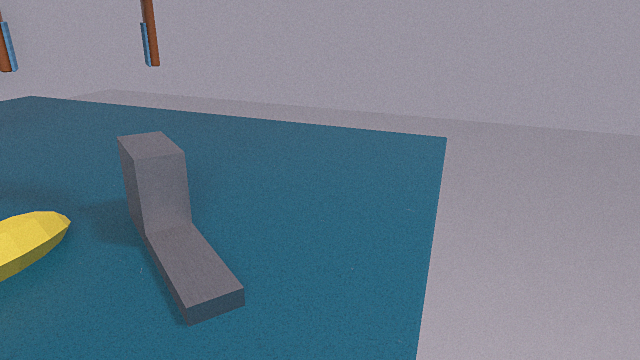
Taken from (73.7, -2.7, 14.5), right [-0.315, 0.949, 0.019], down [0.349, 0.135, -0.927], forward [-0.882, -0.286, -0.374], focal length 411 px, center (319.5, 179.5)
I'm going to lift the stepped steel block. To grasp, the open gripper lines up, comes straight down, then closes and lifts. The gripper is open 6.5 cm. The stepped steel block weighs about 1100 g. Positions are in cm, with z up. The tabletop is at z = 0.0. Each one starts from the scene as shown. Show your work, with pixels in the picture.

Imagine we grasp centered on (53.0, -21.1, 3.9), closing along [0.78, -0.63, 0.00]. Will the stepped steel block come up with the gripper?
Open fingertips: (98, 192) and (200, 173)
Their height above the table: 3.9 cm
Way in: clear.
The fingers overlap it by 2.4 cm from their tips.
Width at the pads: 3.0 cm
Once gripped, the pads press on it head-on.
Weight: about 1100 g
Center of mass: (161, 201), 0.4 cm horizontally from the middle of where it's gripped
The pads can hold that.
Answer: Yes

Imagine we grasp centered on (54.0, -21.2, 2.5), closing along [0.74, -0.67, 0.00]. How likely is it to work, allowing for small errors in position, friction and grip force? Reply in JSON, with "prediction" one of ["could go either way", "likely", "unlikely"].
Open fingertips: (88, 217) and (193, 197)
Their height above the table: 2.5 cm
Way in: clear.
The fingers overlap it by 3.8 cm from their tips.
Width at the pads: 3.0 cm
Once gripped, the pads press on it head-on.
Weight: about 1100 g
Center of mass: (161, 201), 0.1 cm horizontally from the middle of where it's gripped
The pads can hold that.
Answer: {"prediction": "likely"}

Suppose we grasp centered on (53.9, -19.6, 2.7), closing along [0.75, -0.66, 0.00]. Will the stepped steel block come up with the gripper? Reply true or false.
Open fingertips: (109, 217) and (214, 197)
Their height above the table: 2.7 cm
Way in: clear.
The fingers overlap it by 3.5 cm from their tips.
Width at the pads: 3.0 cm
Once gripped, the pads press on it head-on.
Weight: about 1100 g
Center of mass: (161, 201), 1.2 cm horizontally from the middle of where it's gripped
The pads can hold that.
Answer: true

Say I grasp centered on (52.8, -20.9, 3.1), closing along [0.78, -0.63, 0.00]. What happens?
Open fingertips: (106, 202) and (206, 182)
Their height above the table: 3.1 cm
Way in: clear.
The fingers overlap it by 3.1 cm from their tips.
Width at the pads: 3.0 cm
Once gripped, the pads press on it head-on.
Weight: about 1100 g
Center of mass: (161, 201), 0.4 cm horizontally from the middle of where it's gripped
The pads can hold that.
Answer: It's held firmly, and lifts cleanly.

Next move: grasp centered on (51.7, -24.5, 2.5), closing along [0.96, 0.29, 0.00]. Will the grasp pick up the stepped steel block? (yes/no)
Open fingertips: (105, 206) and (146, 171)
Their height above the table: 2.5 cm
Way in: clear.
The fingers overlap it by 3.8 cm from their tips.
They meet a corner or a slope.
That's too steep for friction to hold.
Answer: no

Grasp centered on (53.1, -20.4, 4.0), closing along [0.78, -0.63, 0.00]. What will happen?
Open fingertips: (106, 192) and (208, 173)
Their height above the table: 4.0 cm
Way in: clear.
The fingers overlap it by 2.2 cm from their tips.
Width at the pads: 2.9 cm
Once gripped, the pads press on it head-on.
Weight: about 1100 g
Center of mass: (161, 201), 0.1 cm horizontally from the middle of where it's gripped
The pads can hold that.
Answer: It's held firmly, and lifts cleanly.
